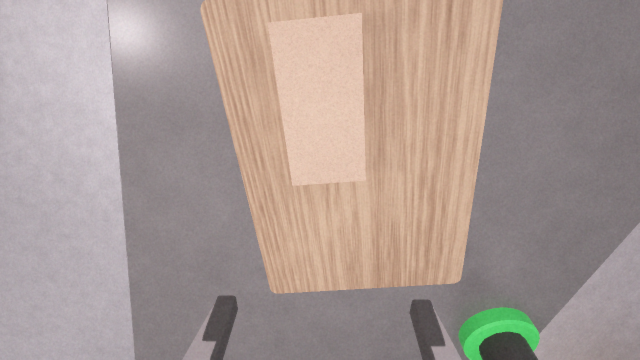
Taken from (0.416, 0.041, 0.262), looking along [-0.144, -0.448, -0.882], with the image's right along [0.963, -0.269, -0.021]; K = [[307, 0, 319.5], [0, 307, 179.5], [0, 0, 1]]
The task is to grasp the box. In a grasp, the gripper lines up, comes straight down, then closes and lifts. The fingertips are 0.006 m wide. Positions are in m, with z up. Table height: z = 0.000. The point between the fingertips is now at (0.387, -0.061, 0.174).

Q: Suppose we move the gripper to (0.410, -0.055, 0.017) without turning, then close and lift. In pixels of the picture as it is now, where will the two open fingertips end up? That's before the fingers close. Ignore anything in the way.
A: (307, 141) and (392, 141)

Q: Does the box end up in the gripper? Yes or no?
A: No
